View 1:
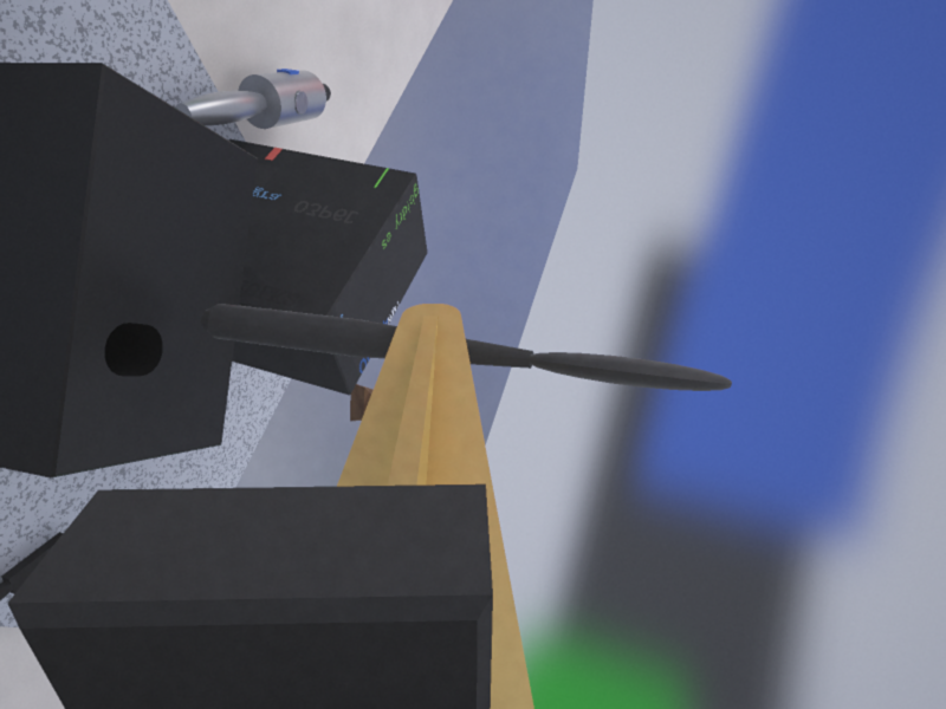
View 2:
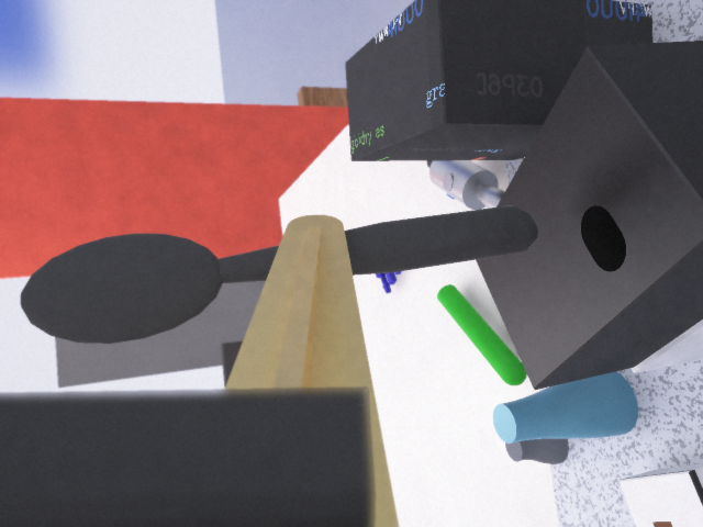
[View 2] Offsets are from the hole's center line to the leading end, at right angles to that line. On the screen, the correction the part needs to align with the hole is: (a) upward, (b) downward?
(b) downward

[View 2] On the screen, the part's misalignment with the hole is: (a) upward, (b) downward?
(a) upward

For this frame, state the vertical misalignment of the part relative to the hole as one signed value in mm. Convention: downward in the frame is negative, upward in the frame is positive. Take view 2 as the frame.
+5.7 mm

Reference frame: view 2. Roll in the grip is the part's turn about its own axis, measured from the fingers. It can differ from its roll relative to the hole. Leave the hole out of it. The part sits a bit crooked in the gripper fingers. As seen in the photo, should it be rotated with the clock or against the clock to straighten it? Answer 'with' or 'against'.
against

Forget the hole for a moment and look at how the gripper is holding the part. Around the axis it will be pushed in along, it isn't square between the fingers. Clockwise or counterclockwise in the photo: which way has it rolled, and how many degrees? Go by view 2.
clockwise, 28 degrees

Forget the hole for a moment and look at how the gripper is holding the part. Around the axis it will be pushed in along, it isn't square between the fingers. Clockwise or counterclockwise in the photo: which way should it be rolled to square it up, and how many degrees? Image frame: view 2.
counterclockwise, 28 degrees

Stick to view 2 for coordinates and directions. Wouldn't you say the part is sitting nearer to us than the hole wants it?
No

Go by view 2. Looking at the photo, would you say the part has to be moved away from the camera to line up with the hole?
No

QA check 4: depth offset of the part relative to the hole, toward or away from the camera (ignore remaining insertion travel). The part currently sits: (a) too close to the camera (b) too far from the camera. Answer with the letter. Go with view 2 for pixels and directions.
b
